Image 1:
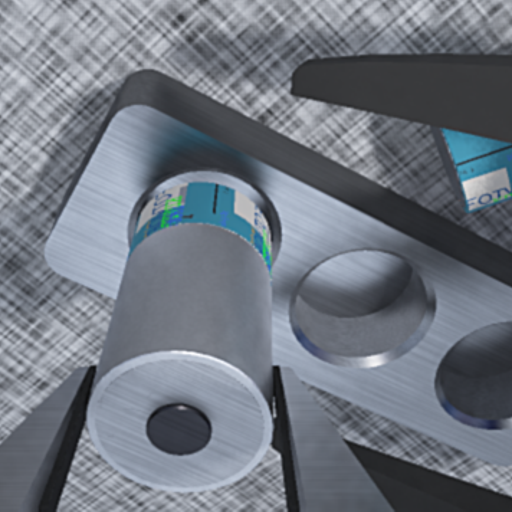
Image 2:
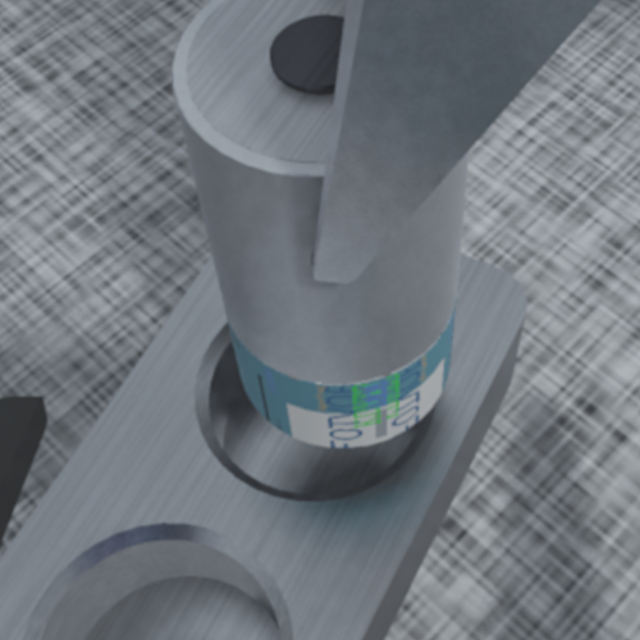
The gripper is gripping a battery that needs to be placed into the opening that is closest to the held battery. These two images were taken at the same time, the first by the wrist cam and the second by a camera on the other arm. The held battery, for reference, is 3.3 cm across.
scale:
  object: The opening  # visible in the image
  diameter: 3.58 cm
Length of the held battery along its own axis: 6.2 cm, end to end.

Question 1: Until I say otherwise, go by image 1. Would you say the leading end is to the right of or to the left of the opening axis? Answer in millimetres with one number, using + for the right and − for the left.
-0.5

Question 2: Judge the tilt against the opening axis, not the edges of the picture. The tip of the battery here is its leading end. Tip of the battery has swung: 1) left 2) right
2

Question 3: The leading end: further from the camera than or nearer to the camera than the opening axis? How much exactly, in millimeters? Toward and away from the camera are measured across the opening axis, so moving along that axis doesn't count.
5.2 mm nearer

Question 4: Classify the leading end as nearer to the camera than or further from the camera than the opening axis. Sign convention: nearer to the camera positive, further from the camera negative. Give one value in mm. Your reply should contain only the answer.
5.2
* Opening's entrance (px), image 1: (204, 236)
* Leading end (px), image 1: (202, 241)
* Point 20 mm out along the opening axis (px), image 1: (202, 281)
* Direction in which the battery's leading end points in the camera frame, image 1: [0.04, -0.45, 0.89]
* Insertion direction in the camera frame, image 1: [0.00, -0.45, 0.89]
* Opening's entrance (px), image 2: (315, 387)
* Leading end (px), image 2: (344, 354)
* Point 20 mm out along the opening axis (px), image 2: (307, 325)
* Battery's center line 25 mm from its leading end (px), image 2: (338, 258)
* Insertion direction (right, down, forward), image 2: [0.02, 0.51, 0.86]
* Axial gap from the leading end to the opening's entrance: 10.5 mm
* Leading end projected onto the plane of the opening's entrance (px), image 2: (347, 385)
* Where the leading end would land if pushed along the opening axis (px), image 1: (203, 219)
